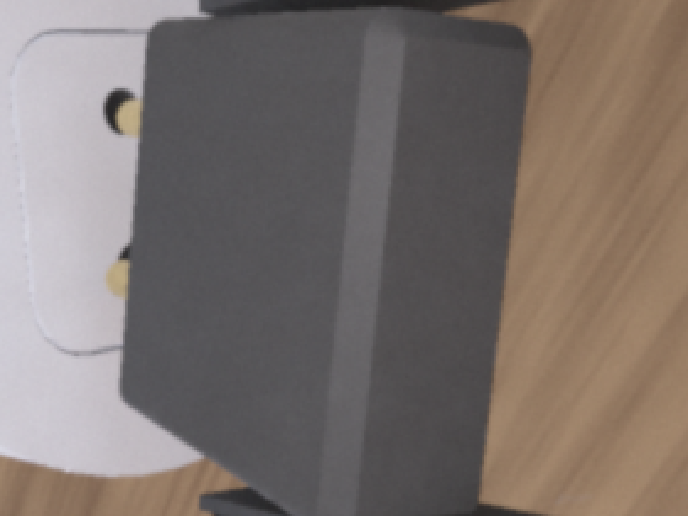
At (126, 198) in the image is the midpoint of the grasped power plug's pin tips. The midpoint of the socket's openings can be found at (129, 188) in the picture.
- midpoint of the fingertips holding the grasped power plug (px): (266, 253)
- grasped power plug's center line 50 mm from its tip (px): (372, 267)
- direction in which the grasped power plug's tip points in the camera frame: [-0.46, -0.15, 0.87]
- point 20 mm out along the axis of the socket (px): (237, 180)
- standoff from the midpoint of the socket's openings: 4.7 mm
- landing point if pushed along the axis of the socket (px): (103, 200)
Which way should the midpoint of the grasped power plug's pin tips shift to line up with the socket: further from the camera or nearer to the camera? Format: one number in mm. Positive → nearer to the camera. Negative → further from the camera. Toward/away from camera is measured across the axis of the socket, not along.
-4.1
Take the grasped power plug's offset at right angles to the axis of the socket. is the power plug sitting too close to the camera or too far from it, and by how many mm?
too close to the camera, 4.1 mm
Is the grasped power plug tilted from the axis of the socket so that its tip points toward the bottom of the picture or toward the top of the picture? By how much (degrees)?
up, 8°
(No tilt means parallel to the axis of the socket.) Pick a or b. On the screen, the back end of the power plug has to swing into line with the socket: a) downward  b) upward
b
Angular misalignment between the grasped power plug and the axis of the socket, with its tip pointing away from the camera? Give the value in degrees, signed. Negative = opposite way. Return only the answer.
13
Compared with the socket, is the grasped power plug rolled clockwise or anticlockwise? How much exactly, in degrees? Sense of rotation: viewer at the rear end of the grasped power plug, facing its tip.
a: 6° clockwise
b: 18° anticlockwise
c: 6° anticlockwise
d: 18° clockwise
a
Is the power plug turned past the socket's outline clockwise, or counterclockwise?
clockwise
